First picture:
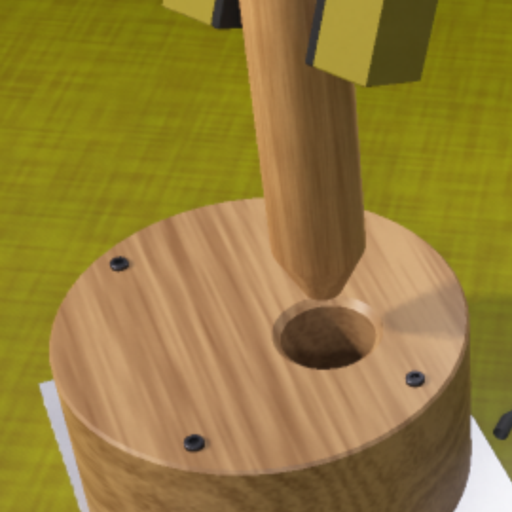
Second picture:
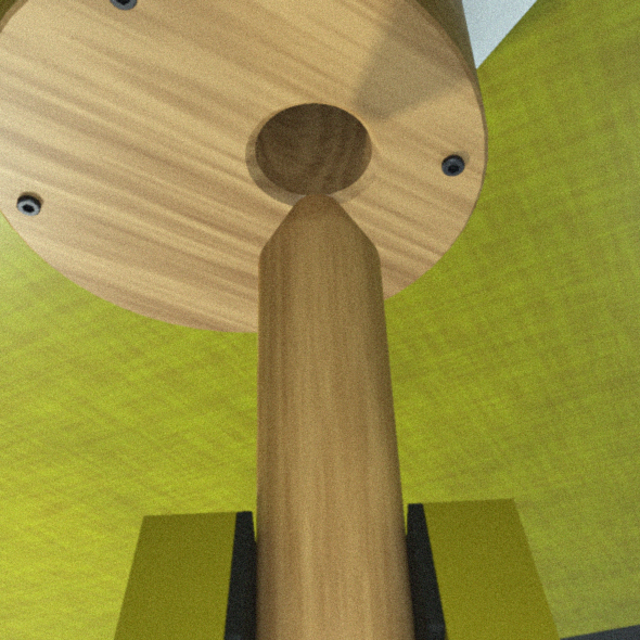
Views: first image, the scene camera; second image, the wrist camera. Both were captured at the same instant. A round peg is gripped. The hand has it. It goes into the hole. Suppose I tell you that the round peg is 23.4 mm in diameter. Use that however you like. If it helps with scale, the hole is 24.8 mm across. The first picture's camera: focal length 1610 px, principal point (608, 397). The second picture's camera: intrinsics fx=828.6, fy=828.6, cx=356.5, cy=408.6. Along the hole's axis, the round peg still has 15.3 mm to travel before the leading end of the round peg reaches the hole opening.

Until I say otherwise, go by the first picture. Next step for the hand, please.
It's lined up and straight, so slide it straight in.
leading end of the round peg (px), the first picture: (322, 287)
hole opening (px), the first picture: (327, 331)
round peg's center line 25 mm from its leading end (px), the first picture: (315, 209)
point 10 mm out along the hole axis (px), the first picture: (324, 302)
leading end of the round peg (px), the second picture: (317, 212)
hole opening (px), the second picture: (314, 158)
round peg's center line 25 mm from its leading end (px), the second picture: (321, 310)
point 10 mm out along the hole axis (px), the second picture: (315, 192)
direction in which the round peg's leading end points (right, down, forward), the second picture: [-0.06, -0.85, 0.53]
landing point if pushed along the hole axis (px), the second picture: (314, 160)
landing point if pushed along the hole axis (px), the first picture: (327, 332)
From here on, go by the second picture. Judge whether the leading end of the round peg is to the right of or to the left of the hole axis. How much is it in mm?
right, 0.1 mm
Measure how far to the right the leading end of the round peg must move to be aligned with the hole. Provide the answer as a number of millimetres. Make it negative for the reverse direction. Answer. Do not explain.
-0.1
